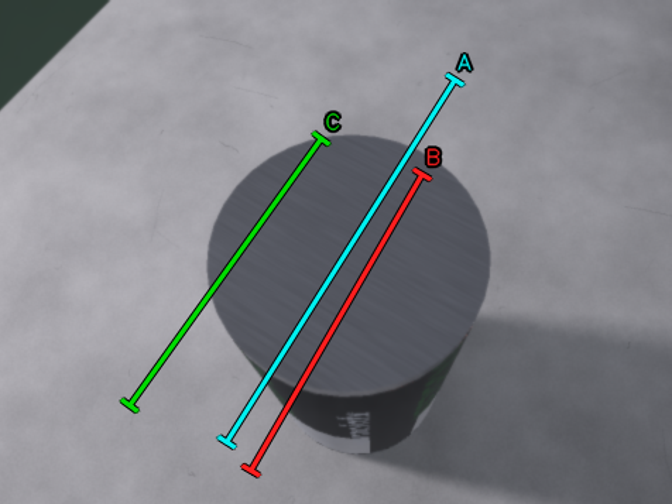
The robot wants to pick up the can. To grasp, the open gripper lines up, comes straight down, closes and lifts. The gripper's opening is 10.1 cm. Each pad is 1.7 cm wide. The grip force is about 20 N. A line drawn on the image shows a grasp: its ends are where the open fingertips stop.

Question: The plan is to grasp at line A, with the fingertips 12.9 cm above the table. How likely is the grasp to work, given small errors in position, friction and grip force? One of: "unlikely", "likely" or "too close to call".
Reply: unlikely
